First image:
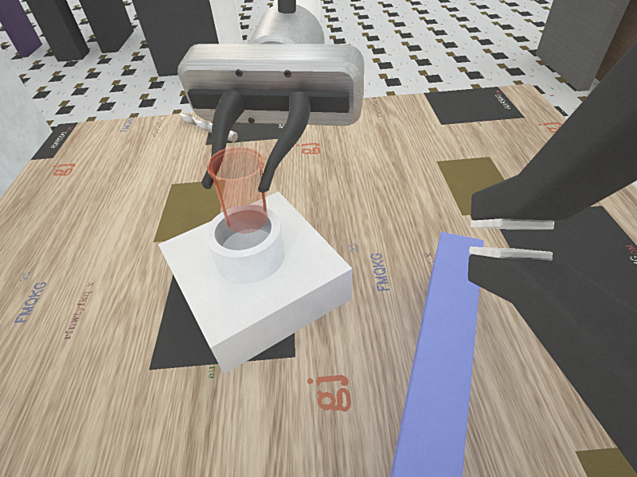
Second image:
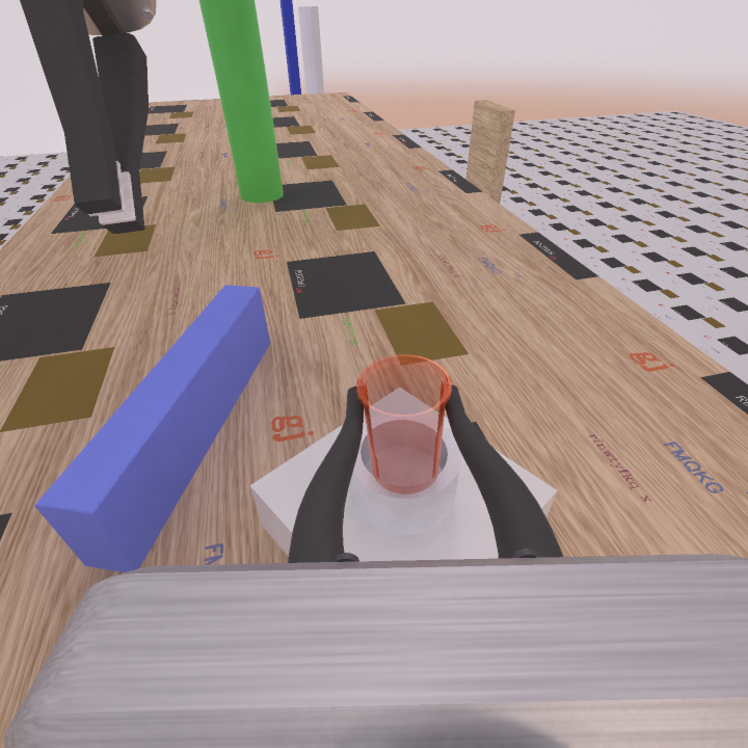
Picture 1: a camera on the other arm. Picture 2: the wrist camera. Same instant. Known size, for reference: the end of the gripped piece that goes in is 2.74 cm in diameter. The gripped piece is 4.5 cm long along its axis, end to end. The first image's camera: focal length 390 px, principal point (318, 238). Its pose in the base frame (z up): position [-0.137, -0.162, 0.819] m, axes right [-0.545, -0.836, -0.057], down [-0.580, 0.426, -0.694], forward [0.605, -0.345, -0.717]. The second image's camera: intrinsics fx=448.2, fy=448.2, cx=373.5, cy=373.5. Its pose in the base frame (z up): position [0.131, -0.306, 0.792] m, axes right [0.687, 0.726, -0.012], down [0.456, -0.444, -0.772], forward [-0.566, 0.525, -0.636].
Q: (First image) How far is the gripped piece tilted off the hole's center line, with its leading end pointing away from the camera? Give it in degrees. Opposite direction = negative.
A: 1

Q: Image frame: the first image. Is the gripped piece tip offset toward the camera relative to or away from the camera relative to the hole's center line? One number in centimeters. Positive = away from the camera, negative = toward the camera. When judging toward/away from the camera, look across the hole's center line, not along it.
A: 0.81

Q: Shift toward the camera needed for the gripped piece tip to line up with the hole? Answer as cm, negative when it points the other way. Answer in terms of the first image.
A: 0.81

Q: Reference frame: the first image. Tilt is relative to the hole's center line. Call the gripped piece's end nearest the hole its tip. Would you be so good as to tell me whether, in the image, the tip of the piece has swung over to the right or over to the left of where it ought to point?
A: It has swung 2° over to the left.
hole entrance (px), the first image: (243, 229)
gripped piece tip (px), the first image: (247, 218)
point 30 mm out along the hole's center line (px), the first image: (233, 193)
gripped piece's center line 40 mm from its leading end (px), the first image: (237, 169)
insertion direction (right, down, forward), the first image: [0.06, 0.69, 0.72]
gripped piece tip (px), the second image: (405, 466)
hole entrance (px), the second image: (403, 450)
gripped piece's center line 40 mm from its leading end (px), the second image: (403, 393)
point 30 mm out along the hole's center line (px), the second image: (406, 398)
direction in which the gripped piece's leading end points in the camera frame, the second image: [0.06, 0.77, 0.63]
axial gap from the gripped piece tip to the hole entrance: 0.08 cm
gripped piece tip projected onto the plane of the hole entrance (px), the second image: (405, 467)
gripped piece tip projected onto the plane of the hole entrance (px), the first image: (247, 219)

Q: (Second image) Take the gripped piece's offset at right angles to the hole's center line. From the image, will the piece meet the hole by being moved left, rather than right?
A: Yes

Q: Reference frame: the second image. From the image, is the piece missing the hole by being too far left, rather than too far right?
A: No
